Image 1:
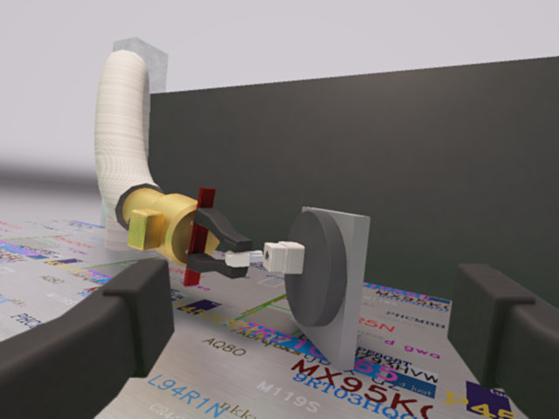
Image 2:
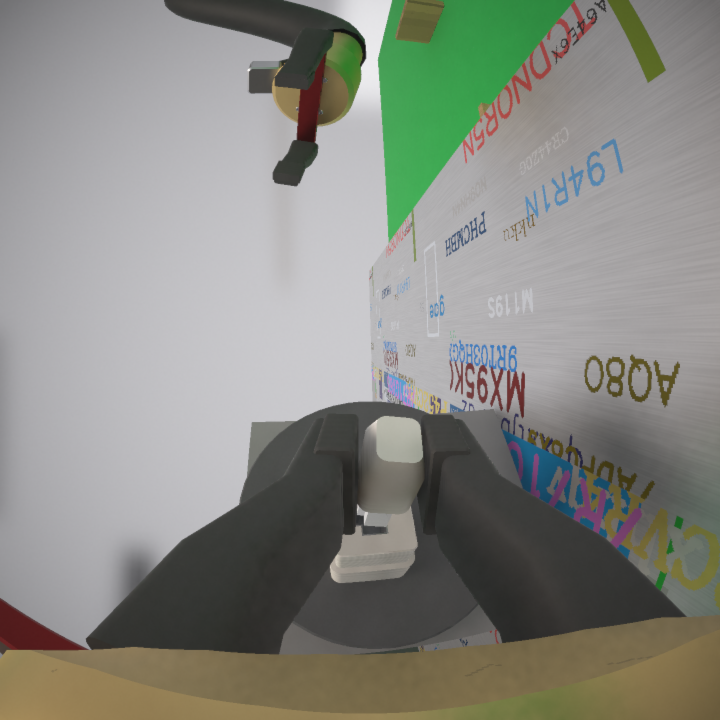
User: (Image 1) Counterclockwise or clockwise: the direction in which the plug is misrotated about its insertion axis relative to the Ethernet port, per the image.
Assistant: clockwise

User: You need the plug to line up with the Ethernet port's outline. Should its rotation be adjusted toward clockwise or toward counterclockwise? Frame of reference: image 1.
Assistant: It should be adjusted toward counterclockwise.

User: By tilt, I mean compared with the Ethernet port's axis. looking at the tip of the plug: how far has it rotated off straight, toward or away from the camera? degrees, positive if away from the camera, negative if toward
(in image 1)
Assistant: +3°

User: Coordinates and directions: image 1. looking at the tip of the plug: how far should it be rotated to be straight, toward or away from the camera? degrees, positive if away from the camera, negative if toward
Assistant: -3°

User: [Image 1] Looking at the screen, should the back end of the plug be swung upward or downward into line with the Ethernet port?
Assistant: upward
